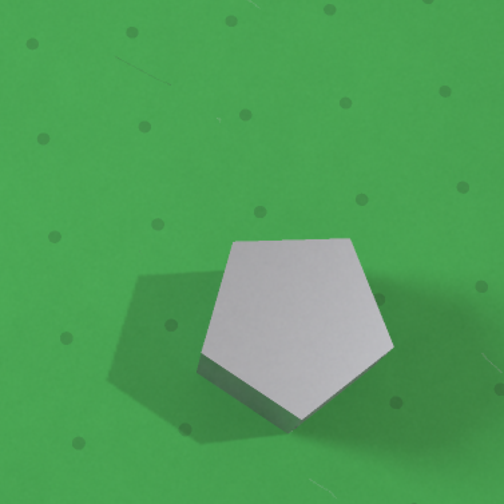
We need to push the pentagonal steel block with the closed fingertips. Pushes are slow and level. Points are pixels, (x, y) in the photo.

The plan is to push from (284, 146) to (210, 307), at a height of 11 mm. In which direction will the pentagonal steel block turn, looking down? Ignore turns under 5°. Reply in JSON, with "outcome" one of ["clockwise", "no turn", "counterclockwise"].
{"outcome": "counterclockwise"}
